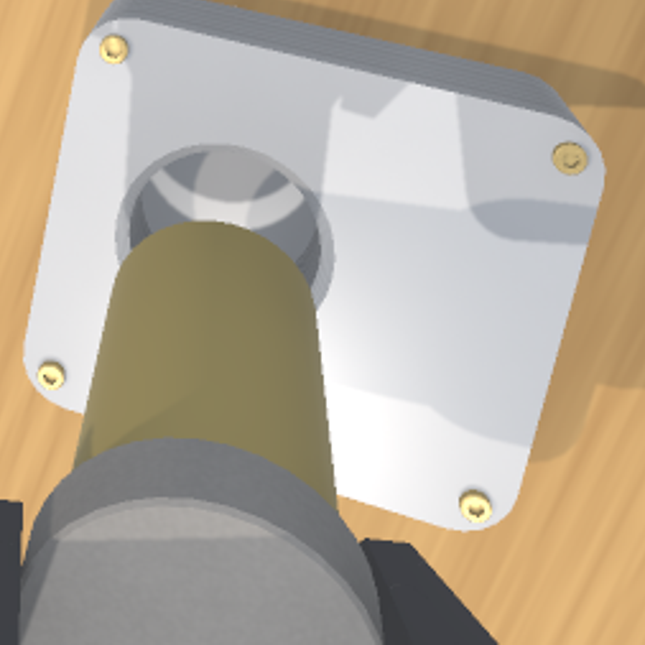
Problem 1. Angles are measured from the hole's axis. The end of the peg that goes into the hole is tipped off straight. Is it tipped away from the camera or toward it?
toward

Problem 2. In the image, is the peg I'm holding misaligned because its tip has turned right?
No

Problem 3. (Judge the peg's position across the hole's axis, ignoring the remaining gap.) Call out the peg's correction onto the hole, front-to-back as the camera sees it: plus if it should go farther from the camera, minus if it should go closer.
-4.4 mm

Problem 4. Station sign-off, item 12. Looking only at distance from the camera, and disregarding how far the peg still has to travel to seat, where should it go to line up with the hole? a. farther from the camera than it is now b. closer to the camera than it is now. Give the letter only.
b
